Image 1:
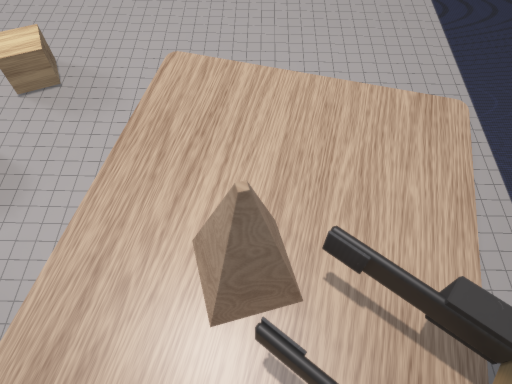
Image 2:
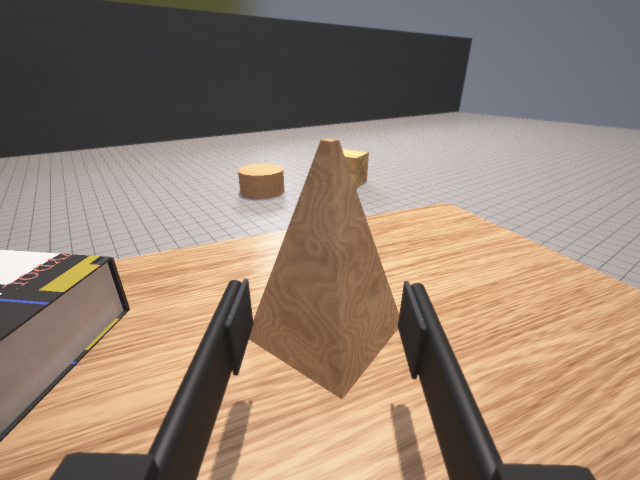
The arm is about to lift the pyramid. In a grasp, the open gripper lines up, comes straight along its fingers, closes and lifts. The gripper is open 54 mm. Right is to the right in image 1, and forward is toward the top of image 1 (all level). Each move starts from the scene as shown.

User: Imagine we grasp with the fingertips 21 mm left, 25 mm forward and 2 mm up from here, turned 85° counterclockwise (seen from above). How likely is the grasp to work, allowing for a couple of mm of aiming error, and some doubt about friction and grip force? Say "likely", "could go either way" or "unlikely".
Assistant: could go either way

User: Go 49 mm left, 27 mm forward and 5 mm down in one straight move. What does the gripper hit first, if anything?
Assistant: The pyramid

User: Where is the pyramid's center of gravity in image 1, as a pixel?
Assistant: [244, 252]

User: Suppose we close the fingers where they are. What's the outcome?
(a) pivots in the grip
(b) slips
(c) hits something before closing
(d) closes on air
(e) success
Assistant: d

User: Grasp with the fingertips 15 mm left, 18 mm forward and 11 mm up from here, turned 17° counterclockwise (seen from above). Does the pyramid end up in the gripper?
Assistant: No.

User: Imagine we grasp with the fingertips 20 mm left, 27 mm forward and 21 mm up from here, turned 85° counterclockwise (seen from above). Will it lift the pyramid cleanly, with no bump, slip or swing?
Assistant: No.

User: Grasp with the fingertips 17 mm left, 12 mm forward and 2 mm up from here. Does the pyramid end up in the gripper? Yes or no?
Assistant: No

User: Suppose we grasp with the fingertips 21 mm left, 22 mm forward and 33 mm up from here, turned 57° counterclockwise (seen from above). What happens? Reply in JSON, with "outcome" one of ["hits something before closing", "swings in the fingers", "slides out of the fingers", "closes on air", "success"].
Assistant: {"outcome": "success"}

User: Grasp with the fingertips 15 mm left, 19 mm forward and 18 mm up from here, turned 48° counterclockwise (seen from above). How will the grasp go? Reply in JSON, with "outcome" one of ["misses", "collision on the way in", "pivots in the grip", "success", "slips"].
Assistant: {"outcome": "success"}

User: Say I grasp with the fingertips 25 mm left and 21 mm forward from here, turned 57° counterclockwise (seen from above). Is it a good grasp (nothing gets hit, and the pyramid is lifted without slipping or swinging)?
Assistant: Yes
